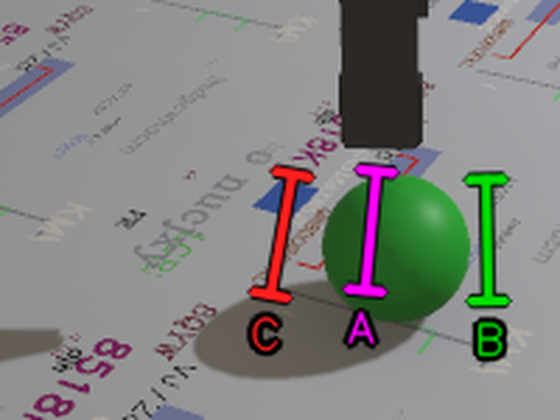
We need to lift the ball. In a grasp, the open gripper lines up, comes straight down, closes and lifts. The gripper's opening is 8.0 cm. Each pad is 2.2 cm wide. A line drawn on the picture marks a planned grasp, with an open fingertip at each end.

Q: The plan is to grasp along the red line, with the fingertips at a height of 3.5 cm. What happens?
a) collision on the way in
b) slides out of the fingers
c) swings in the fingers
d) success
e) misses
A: e
